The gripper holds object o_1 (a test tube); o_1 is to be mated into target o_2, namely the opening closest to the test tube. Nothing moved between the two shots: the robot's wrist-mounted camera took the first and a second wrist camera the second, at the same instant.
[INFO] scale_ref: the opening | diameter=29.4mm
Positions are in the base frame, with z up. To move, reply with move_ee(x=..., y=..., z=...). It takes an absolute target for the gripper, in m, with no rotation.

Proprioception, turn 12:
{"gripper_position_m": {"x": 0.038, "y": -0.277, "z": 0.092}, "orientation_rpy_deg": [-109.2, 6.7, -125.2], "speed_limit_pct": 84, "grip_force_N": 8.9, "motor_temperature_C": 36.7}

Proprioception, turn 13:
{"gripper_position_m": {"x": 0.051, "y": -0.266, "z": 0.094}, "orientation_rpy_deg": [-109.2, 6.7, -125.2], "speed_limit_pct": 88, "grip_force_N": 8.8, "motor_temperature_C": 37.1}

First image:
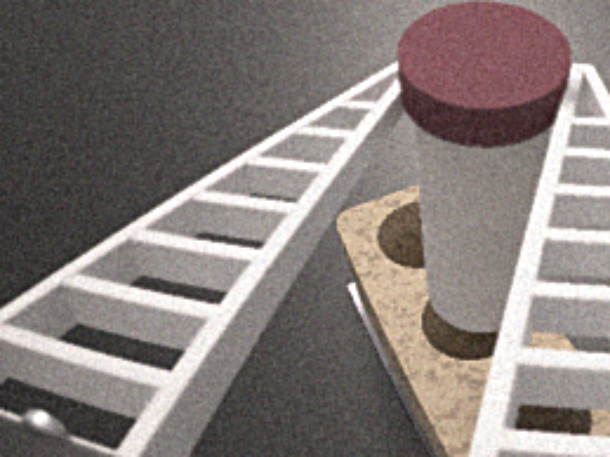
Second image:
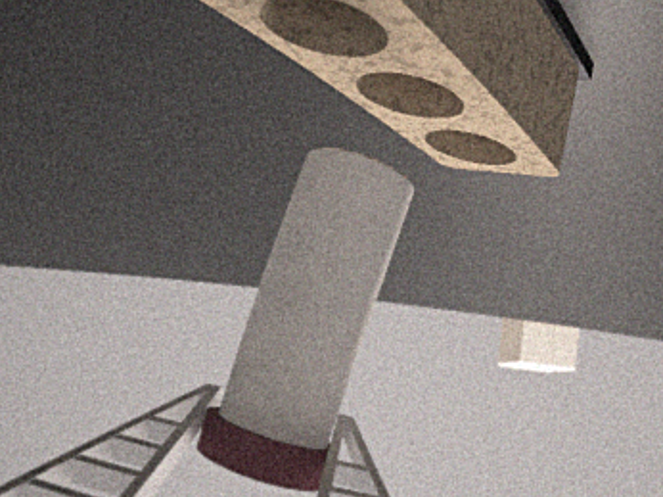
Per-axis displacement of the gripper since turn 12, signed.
{"x": 0.013, "y": 0.011, "z": 0.002}

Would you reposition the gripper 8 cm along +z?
move_ee(x=0.051, y=-0.266, z=0.174)
